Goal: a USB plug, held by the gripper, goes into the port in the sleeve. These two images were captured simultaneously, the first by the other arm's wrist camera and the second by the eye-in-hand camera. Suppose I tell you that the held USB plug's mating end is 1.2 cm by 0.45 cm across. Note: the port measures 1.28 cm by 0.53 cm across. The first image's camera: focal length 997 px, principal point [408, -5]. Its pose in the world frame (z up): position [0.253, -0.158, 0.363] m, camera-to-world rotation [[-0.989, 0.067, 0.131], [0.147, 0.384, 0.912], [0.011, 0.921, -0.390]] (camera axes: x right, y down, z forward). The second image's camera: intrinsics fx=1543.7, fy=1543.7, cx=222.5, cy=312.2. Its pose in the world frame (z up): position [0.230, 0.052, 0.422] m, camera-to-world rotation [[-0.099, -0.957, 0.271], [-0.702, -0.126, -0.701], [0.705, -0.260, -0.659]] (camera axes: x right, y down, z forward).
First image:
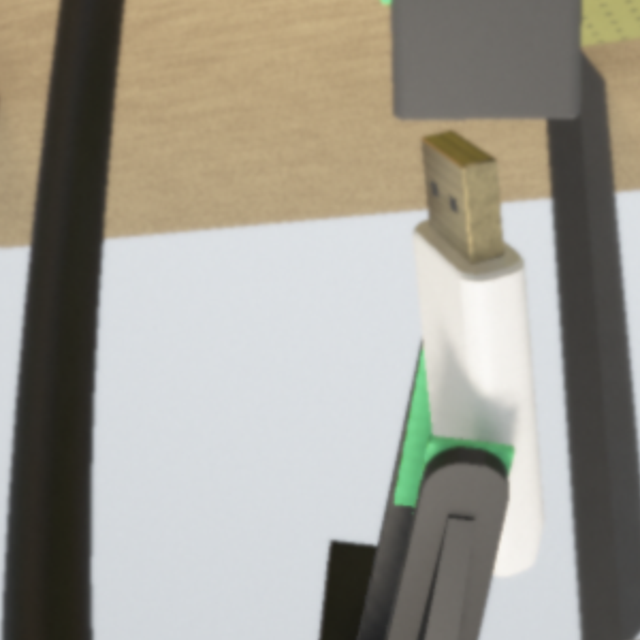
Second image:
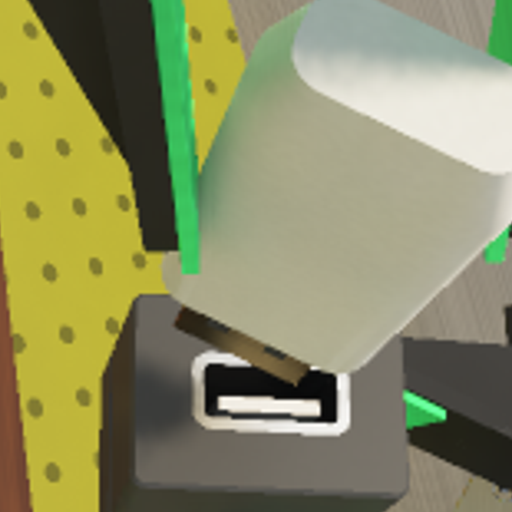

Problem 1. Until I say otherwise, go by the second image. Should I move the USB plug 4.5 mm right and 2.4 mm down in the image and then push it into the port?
No. Swing the USB plug's back end 4° up in the image, pivoting on its tip. Turn it 23° counterclockwise, as seen from its back end. Then make that move, and push it straight in.

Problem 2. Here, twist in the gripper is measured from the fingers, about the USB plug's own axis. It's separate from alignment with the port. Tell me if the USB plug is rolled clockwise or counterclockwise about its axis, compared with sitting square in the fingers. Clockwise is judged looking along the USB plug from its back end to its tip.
clockwise
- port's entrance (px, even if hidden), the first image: [479, 85]
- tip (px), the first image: [457, 146]
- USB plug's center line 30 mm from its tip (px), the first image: [477, 376]
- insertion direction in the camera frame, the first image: [-0.02, -0.98, -0.18]
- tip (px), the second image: [244, 334]
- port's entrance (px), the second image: [271, 393]
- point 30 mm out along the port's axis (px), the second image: [364, 270]
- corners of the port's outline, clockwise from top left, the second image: [203, 363], [336, 370], [338, 424], [204, 417]
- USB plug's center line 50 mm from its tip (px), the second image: [408, 97]
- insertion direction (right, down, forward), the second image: [-0.20, 0.35, 0.91]
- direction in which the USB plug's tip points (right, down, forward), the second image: [-0.17, 0.28, 0.94]
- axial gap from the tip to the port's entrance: 8.6 mm
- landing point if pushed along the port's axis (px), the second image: [223, 366]
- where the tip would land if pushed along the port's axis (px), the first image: [456, 75]

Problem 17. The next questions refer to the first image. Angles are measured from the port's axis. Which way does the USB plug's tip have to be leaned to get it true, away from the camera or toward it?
Away

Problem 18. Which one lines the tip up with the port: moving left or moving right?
right

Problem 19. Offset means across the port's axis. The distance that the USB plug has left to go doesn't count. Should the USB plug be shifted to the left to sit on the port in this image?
No
